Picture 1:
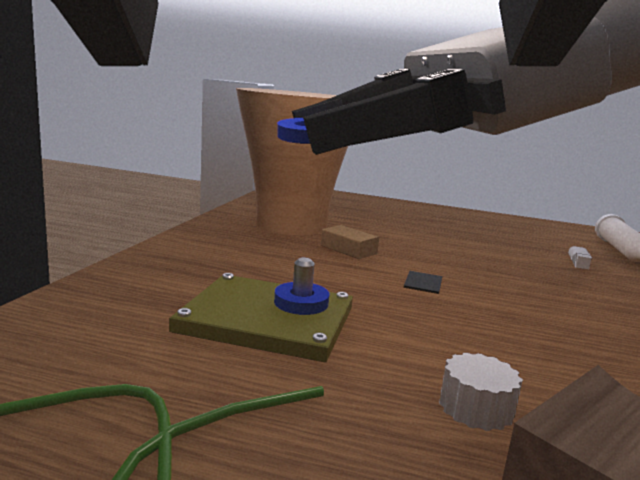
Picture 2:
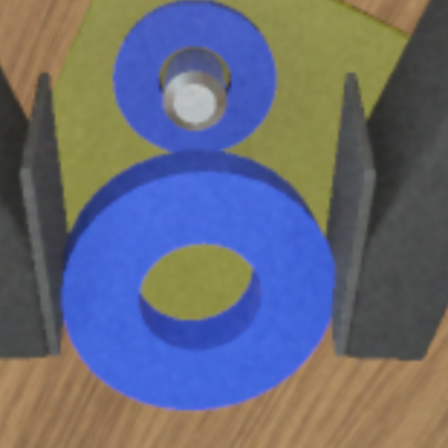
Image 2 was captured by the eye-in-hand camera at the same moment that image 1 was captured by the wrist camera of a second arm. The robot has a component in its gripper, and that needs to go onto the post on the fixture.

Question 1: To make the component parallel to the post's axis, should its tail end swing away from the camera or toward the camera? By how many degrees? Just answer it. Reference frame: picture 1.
away, 6.3 deg
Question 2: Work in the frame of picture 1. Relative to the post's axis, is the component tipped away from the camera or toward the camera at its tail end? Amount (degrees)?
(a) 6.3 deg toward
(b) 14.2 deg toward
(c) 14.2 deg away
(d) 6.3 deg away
a
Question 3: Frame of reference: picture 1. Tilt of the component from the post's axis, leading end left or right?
right
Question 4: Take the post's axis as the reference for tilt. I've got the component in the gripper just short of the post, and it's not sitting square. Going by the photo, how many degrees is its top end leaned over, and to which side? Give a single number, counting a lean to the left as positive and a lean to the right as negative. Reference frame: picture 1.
3.0°
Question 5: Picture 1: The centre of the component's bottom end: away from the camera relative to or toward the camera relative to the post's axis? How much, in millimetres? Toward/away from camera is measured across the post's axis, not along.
toward, 0.5 mm
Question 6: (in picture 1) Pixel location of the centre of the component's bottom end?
[307, 137]
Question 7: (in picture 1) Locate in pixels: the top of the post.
[304, 259]
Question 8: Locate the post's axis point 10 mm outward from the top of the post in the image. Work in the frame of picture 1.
[306, 242]
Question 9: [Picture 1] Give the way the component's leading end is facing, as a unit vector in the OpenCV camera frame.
[-0.04, 0.92, 0.39]
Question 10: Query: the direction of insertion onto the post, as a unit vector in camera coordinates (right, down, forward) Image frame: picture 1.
[-0.09, 0.96, 0.28]
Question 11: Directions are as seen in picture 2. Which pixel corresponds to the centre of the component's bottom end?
[194, 270]
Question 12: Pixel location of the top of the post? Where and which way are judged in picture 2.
[194, 103]
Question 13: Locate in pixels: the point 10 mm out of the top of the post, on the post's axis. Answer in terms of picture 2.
[194, 118]
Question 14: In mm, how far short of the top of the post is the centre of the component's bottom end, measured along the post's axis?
66.6 mm
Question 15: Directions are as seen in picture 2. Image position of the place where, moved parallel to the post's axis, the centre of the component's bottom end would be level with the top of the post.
[193, 123]
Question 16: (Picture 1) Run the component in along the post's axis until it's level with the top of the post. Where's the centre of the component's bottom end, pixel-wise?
[298, 259]
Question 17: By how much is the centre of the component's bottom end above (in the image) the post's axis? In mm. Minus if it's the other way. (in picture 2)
-3.7
